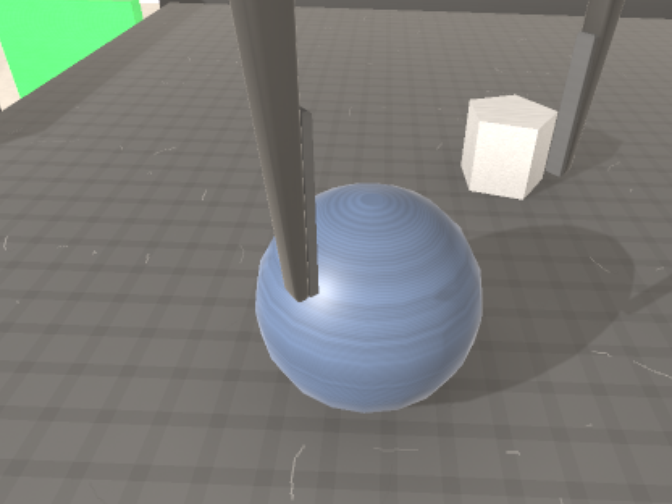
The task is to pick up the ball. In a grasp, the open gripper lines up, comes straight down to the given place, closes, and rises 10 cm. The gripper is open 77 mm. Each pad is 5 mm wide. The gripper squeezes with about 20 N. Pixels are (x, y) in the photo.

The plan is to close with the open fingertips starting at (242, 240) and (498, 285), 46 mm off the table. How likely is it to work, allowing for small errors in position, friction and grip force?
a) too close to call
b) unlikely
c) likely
a
